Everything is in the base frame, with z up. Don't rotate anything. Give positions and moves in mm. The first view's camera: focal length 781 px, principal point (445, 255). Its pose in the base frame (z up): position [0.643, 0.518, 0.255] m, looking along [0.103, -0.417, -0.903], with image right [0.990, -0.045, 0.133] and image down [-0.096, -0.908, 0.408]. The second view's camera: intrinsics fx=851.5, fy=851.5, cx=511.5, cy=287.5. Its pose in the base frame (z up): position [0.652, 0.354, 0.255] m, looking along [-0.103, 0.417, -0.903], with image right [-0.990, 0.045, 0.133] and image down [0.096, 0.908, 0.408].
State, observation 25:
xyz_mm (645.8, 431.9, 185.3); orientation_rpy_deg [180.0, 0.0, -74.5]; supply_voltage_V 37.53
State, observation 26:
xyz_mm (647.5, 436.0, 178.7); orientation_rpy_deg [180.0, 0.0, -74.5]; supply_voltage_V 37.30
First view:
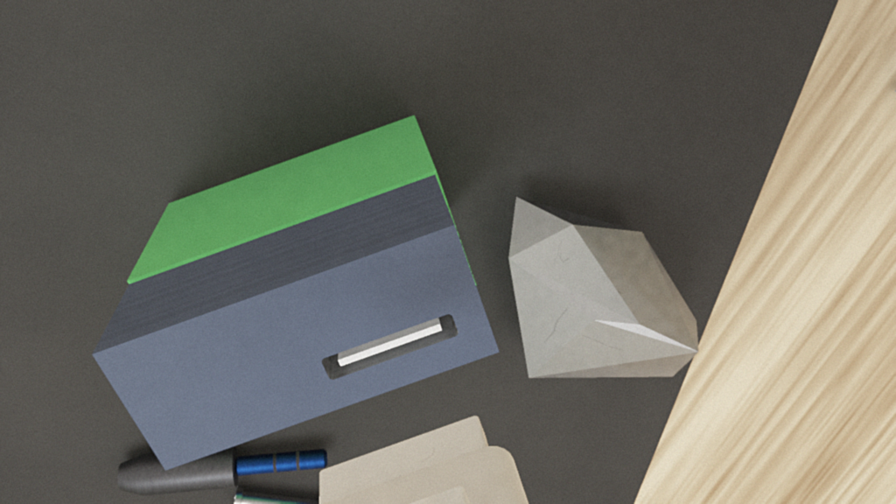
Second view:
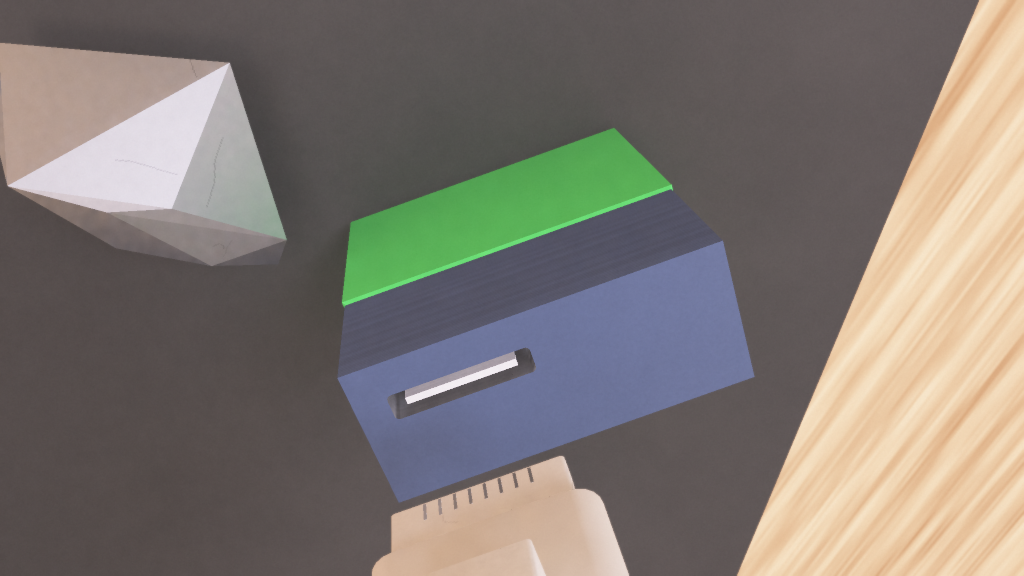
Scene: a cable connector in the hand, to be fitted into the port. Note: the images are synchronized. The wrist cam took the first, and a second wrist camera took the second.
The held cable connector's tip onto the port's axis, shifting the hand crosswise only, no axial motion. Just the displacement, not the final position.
(0.3, 0.2, 0.0)
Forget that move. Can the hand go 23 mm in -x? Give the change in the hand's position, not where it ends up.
(-23.0, 0.0, 0.0)
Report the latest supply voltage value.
37.30 V
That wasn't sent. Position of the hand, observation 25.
(645.8, 431.9, 185.3)
